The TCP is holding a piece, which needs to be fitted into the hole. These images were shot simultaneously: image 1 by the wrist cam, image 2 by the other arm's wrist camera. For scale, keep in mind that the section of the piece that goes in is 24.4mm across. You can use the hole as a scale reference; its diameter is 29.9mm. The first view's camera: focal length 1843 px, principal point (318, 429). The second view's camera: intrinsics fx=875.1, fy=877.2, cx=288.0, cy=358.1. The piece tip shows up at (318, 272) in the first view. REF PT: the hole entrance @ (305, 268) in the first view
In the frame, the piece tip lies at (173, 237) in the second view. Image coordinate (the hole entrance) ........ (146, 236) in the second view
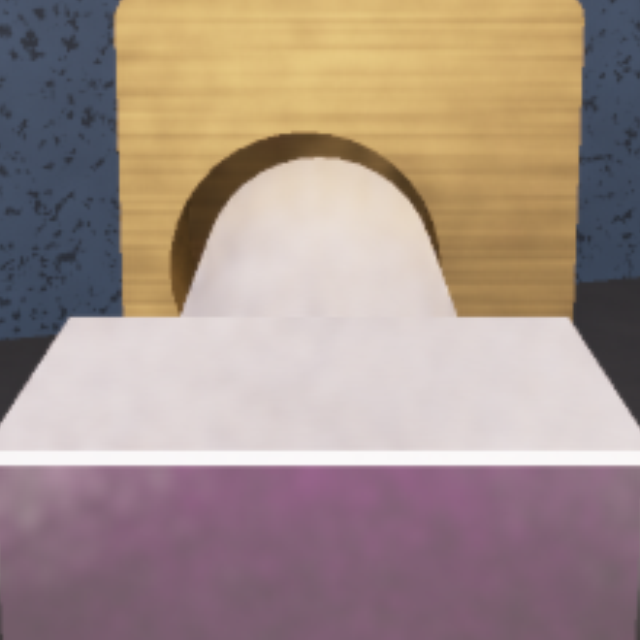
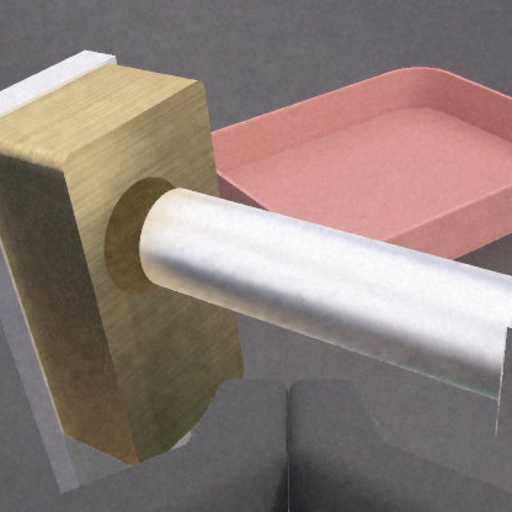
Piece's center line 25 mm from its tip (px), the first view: (318, 320)
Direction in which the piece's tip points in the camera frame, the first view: [0.00, -0.26, 0.97]
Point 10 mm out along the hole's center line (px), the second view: (177, 246)
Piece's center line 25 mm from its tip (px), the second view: (255, 262)
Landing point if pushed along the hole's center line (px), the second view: (149, 230)
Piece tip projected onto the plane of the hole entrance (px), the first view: (319, 260)
